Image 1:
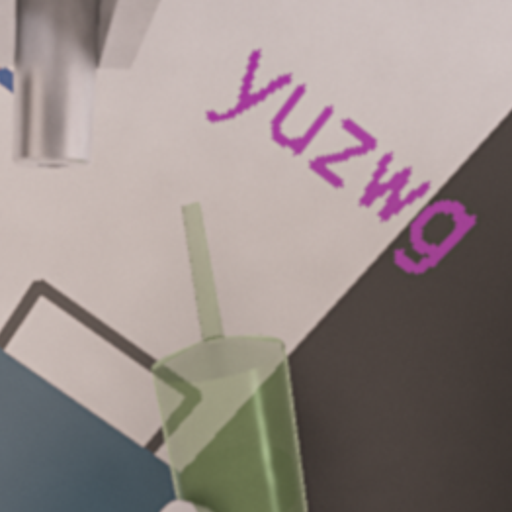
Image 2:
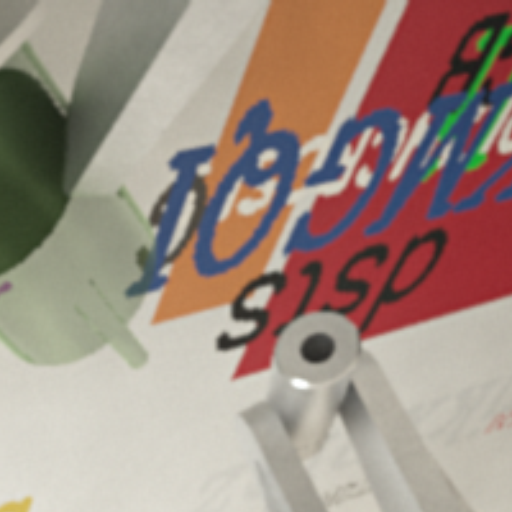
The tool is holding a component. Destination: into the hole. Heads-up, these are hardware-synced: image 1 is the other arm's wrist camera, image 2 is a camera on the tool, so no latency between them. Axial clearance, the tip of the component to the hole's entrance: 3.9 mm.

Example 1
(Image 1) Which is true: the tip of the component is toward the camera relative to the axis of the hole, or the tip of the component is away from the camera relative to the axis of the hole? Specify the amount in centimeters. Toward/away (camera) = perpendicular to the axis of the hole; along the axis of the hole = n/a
away, 1.27 cm
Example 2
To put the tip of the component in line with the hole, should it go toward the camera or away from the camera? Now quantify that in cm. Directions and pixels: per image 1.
toward, 1.27 cm
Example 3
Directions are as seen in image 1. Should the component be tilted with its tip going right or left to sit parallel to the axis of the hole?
right
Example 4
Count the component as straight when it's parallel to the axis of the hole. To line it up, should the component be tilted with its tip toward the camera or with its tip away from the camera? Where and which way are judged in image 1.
Tilt it 10° with its tip away from the camera.
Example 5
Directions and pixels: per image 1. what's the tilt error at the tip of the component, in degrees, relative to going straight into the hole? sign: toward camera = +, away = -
+10°
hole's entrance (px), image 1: (51, 165)
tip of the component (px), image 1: (190, 204)
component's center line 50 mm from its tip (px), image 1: (239, 494)
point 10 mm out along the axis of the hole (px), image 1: (49, 241)
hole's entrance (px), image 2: (317, 348)
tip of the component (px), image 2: (139, 359)
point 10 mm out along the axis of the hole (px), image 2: (328, 311)
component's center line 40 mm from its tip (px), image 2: (15, 217)
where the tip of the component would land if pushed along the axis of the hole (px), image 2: (139, 371)
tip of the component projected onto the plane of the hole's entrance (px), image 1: (192, 177)
